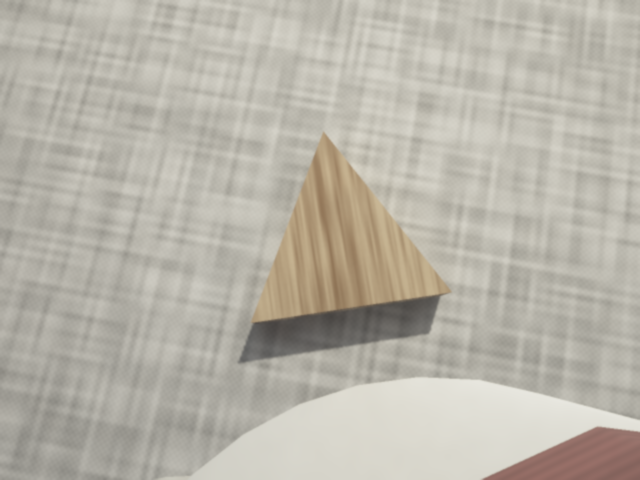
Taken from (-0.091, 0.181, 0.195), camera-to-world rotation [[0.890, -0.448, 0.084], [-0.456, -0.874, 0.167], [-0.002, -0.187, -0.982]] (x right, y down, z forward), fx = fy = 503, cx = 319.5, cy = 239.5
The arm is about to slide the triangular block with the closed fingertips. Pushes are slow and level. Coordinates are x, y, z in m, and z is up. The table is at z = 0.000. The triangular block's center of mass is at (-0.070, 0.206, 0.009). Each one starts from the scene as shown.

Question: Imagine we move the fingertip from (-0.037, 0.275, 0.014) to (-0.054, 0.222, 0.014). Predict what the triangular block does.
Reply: It slides, and turns counterclockwise by about 15° (seen from above).

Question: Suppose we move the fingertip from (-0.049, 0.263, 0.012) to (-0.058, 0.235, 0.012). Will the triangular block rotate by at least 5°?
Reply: No

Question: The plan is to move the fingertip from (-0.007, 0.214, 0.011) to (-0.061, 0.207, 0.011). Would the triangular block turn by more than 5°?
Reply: No

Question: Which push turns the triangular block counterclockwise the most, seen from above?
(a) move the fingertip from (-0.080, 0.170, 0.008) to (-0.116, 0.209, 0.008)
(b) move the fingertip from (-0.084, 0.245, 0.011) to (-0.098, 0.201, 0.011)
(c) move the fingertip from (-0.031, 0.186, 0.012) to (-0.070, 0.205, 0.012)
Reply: (b)
